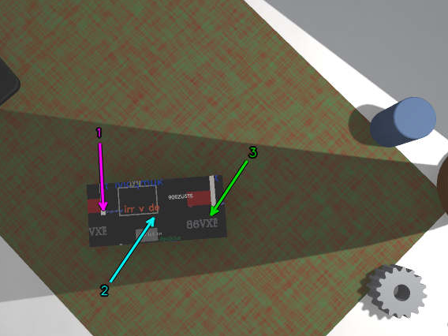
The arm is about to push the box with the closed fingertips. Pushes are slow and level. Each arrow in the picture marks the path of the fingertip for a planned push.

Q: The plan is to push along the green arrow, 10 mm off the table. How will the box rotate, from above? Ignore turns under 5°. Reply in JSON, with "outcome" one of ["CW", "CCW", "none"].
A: {"outcome": "CW"}
